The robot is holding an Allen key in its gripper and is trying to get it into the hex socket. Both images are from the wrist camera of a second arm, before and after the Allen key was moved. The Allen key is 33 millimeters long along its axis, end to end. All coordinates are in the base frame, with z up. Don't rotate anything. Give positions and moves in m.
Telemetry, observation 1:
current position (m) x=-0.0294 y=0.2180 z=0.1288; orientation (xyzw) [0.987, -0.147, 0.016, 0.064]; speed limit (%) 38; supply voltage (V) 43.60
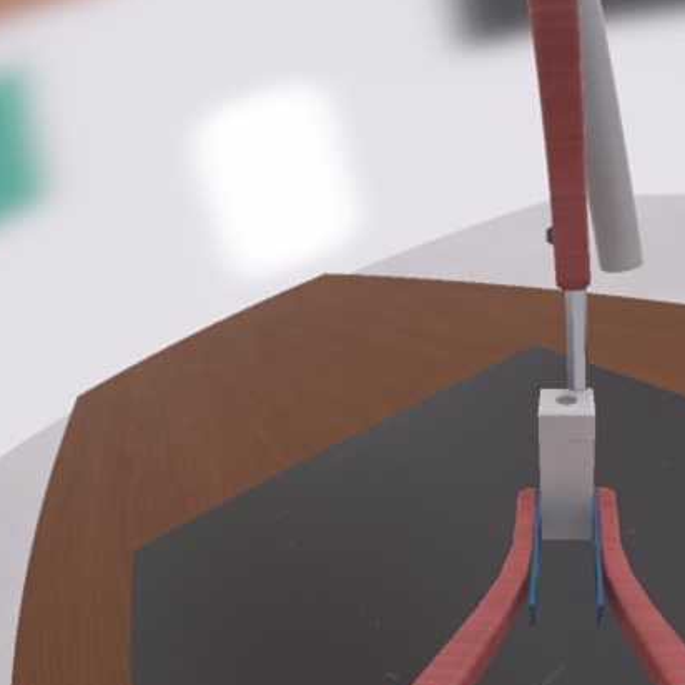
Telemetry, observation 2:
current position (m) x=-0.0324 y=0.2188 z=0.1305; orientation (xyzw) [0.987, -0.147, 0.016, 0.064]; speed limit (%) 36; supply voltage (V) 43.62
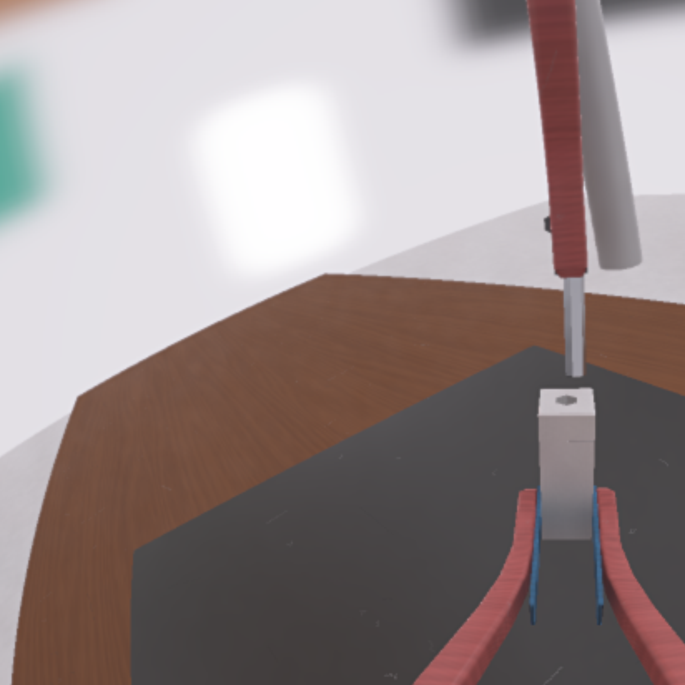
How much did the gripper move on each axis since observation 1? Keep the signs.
x=-0.0030 y=0.0008 z=0.0017
